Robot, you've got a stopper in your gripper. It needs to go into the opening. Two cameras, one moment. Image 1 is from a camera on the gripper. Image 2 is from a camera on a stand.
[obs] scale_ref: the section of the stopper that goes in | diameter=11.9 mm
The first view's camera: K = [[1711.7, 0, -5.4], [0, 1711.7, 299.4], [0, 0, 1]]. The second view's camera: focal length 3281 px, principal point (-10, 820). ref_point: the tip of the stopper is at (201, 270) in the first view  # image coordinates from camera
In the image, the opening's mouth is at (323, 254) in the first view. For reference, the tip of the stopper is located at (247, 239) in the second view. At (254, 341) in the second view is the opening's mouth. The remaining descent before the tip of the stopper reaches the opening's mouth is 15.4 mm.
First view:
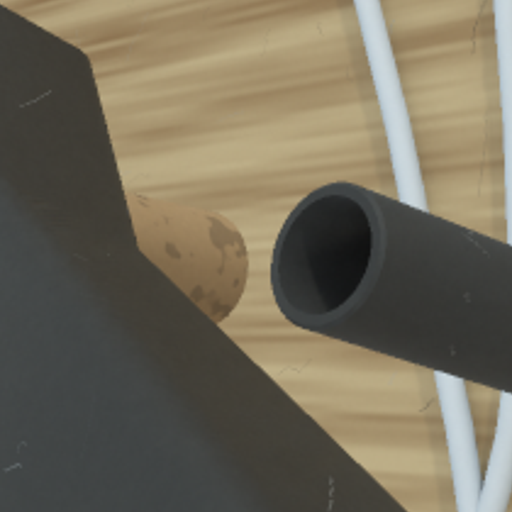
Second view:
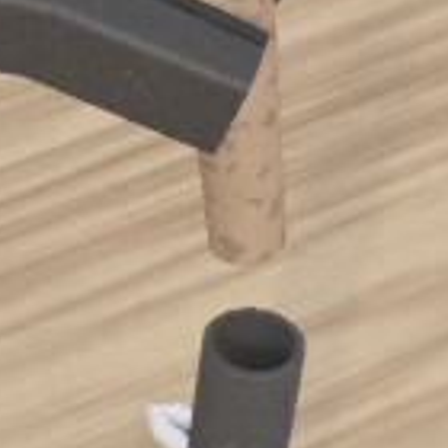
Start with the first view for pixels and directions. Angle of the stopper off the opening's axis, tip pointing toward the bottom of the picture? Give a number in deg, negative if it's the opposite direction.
-6

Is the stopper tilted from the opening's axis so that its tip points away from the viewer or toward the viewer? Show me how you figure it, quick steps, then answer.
If it were straight, the stopper would be seen about 49° from end-on
It's seen about 41° from end-on
Its back end leans 49 - 41 = 8° toward the viewer, so its tip points away from the viewer
Answer: Away
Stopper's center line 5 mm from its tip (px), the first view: (166, 264)
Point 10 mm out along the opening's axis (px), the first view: (252, 229)
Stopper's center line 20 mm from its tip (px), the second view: (237, 126)
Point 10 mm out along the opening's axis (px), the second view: (262, 290)
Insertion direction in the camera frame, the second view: [-0.05, 0.62, 0.79]
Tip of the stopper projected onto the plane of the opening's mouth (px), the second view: (235, 319)
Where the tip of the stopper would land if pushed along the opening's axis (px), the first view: (314, 306)

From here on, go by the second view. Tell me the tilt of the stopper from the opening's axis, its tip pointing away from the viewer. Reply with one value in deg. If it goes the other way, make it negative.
-1

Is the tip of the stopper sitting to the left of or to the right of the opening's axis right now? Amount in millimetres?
Left, 3.3 mm

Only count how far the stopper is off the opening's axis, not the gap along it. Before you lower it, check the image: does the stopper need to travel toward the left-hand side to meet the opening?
No
